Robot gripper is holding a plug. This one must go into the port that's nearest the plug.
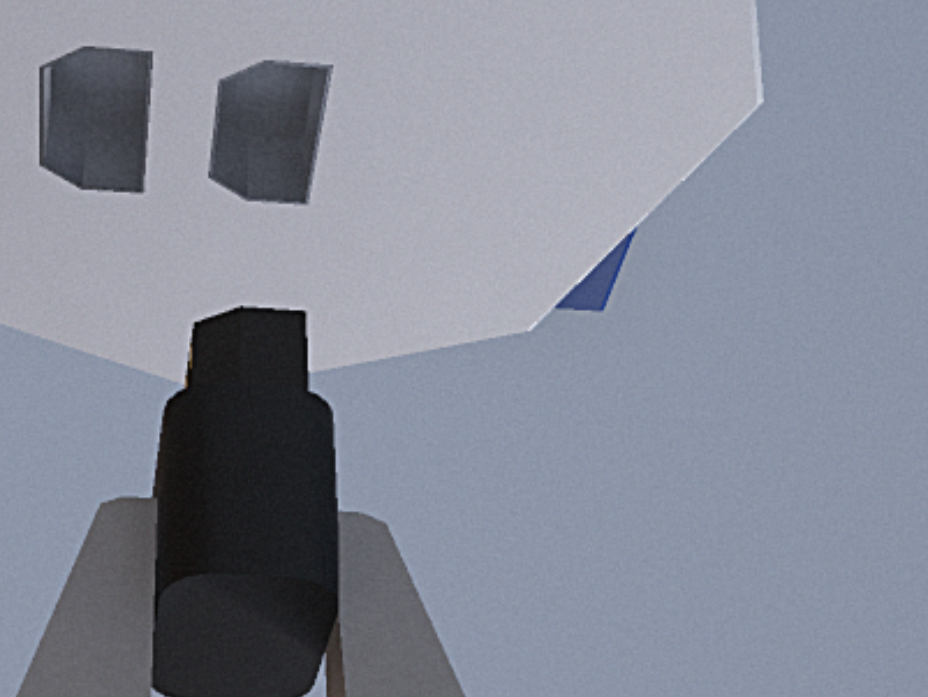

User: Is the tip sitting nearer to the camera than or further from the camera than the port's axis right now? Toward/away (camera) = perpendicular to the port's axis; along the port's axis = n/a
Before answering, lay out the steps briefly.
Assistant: Tip at (239, 368), port at (266, 134)
Gap along the axis ≈ 31.3 mm
Pushed straight in, it lands at (241, 152)
Its miss has a component of 18.5 px further from the camera
Scale that way ≈ 6.64 px/mm
Offset = 18.5 / 6.64 = 2.8 mm
So: further

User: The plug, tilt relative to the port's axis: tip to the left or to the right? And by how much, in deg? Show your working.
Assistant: Tip at (239, 368)
30 mm back along its center line: (240, 636)
If it were straight, that would be at (238, 632)
The difference has a component of 1.6 px to the right
At about 11.38 px/mm, that's 1.6 / 11.38 = 0.1 mm
Its rear end leans asin(0.1 / 30) = 0° that way
So: 0°

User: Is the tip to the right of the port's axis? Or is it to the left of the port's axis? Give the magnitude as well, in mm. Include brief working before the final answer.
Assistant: Tip at (239, 368), port at (266, 134)
Gap along the axis ≈ 31.3 mm
Pushed straight in, it lands at (241, 152)
Its miss has a component of 25.9 px to the left
Scale that way ≈ 8.94 px/mm
Offset = 25.9 / 8.94 = 2.9 mm
So: left, 2.9 mm

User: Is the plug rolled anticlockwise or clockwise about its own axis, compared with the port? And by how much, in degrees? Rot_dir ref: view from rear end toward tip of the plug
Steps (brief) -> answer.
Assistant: Across its tip, its midline runs from (187, 364) to (291, 371)
Matched to the port, that would run from (187, 365) to (292, 371)
So it's rolled about 1° clockwise
So: clockwise, 1°
